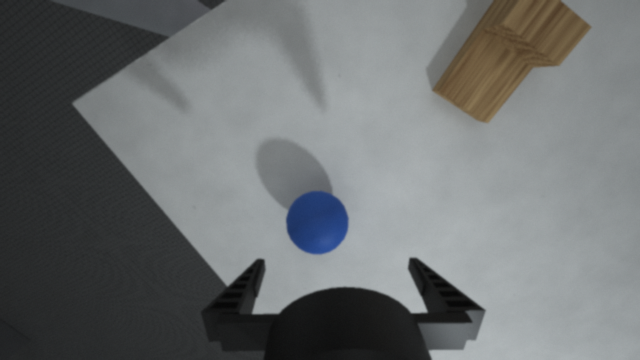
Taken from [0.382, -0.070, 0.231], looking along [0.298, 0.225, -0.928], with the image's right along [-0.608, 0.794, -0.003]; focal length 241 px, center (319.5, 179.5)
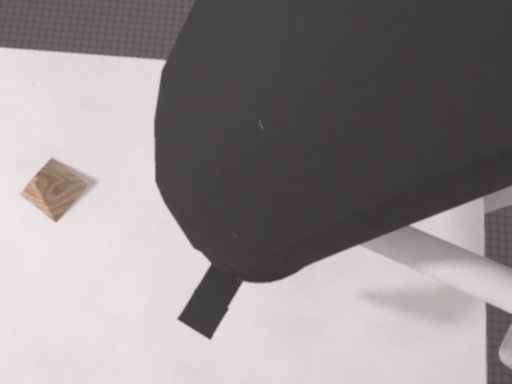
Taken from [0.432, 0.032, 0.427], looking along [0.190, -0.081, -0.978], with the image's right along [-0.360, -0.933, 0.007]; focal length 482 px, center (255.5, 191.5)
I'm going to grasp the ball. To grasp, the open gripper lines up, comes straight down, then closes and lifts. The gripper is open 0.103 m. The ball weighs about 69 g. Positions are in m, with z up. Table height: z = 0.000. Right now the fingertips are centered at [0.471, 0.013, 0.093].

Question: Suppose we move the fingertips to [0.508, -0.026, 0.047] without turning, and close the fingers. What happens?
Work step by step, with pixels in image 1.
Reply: Open fingertips: [217, 233] and [330, 232]
Their height above the table: 0.047 m
Way in: a finger hits the ball at [331, 236].
Answer: A finger hits the ball on the way in.

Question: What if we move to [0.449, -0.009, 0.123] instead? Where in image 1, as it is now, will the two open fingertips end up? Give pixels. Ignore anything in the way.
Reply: [241, 257] and [427, 255]

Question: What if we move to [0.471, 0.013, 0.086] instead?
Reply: [266, 258] and [405, 257]

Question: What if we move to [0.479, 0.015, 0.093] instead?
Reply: [261, 272] and [402, 271]
